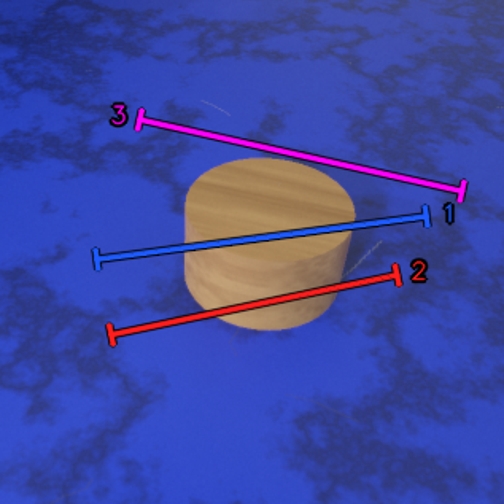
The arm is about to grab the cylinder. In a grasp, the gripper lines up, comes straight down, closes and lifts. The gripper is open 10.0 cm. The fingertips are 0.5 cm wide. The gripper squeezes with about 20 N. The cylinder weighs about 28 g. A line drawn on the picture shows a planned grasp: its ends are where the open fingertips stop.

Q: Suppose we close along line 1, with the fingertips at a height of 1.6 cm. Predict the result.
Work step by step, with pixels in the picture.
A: Open fingertips: (96, 259) and (426, 216)
Way in: clear.
The fingers overlap it by 1.0 cm from their tips.
Width at the pads: 4.7 cm
Once gripped, the pads press on it head-on.
Weight: about 28 g
Center of mass: (265, 240), 0.2 cm horizontally from the middle of where it's gripped
The pads can hold that.
Answer: It's held firmly, and lifts cleanly.
